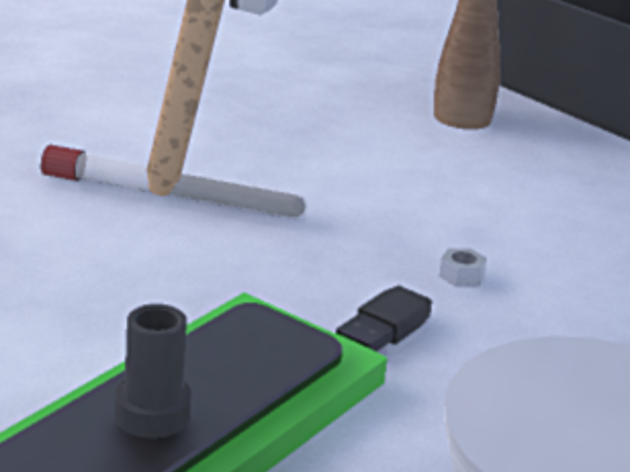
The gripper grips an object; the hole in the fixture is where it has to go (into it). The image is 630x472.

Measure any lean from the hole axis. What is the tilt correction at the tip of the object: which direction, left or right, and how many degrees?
Right, 9°
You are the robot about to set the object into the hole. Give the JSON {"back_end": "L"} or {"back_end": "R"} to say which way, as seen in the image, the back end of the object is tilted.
{"back_end": "R"}
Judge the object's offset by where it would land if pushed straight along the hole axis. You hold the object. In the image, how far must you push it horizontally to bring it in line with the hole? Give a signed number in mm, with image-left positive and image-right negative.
-0.8 mm
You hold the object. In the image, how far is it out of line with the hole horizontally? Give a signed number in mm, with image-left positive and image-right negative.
+0.8 mm
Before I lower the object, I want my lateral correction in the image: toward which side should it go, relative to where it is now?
The right.
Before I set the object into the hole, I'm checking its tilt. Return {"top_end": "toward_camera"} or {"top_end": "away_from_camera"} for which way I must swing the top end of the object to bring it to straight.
{"top_end": "away_from_camera"}
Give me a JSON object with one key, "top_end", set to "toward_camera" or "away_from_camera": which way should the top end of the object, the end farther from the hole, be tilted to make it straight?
{"top_end": "away_from_camera"}
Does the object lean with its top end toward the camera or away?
toward
